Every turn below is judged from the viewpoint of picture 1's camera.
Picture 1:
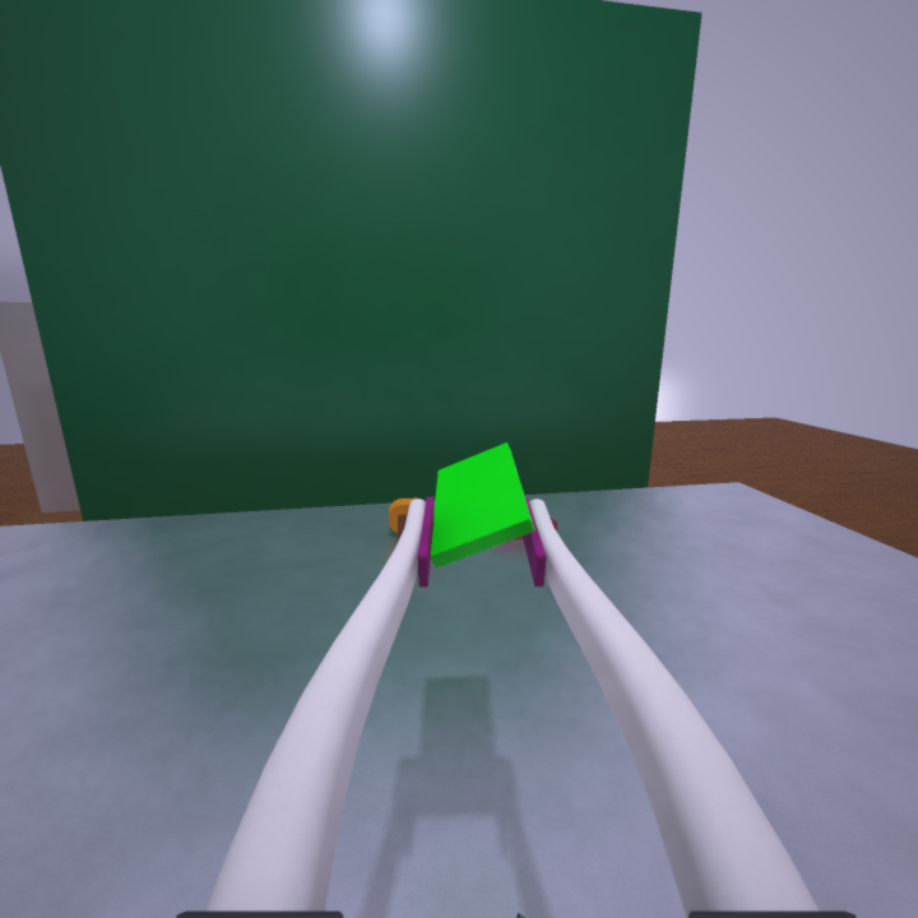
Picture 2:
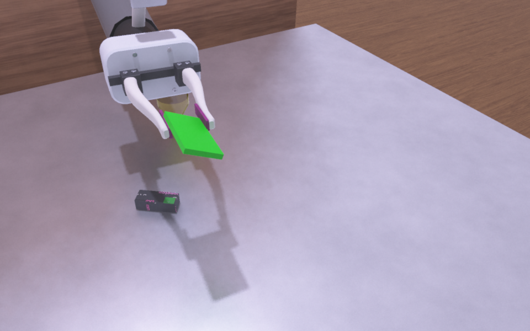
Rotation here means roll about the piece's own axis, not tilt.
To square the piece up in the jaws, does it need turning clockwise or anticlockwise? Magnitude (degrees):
24° clockwise

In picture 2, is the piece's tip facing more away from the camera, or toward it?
Toward
